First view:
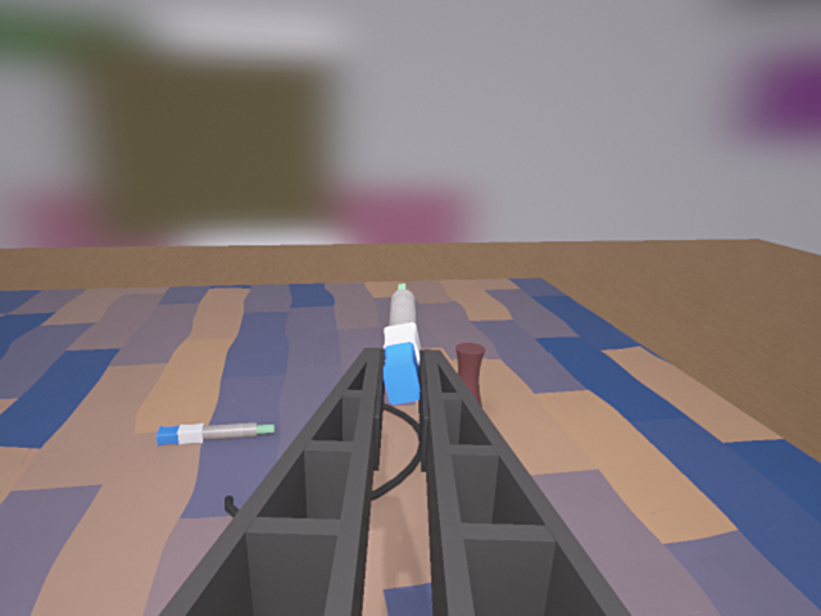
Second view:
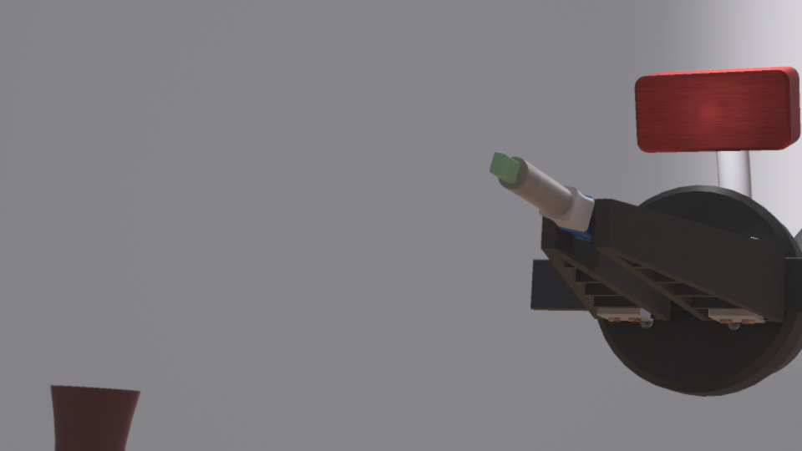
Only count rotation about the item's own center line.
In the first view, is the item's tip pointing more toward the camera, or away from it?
away
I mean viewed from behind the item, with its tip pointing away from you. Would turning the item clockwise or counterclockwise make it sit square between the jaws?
clockwise
